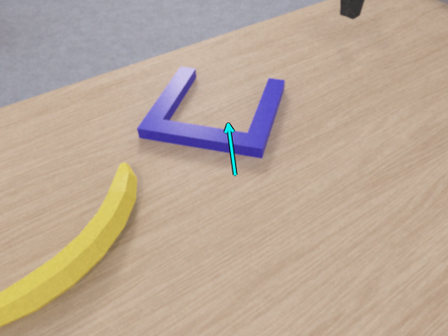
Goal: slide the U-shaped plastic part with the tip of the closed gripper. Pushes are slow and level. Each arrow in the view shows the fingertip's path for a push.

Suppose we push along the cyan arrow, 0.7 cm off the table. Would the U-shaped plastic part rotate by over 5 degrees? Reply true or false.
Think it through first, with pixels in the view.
The push goes from (235, 174) to (228, 124).
In the view, it goes mostly up.
The center of mass is at (212, 114).
The push's line passes right of the center of mass.
Pushing up, right of the center of mass, turns it counterclockwise.
Answer: true
